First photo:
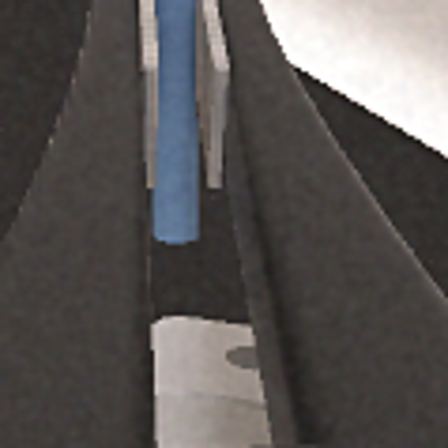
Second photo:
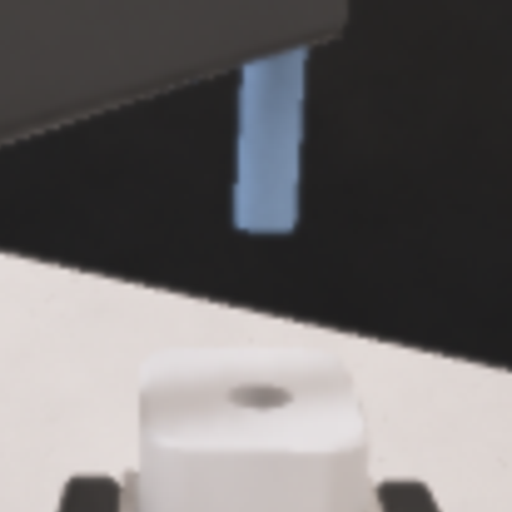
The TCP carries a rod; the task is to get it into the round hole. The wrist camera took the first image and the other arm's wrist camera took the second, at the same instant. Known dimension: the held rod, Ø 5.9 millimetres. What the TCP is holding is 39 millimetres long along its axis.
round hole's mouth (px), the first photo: (250, 357)
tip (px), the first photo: (175, 235)
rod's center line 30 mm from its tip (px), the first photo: (173, 9)
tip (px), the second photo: (264, 225)
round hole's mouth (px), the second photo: (259, 396)
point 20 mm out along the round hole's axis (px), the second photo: (266, 196)
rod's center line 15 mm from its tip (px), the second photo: (273, 76)
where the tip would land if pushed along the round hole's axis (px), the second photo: (259, 360)
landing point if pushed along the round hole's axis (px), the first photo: (173, 343)
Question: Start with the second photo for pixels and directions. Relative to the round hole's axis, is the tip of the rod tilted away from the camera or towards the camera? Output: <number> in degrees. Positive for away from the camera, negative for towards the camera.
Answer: -2
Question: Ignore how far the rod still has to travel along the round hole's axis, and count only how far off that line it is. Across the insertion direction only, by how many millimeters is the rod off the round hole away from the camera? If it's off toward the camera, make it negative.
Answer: +10.5 mm
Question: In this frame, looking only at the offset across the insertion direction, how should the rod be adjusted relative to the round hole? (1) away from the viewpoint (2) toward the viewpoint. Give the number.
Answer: 2
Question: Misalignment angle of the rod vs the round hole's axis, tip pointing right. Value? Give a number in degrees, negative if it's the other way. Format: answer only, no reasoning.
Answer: -1
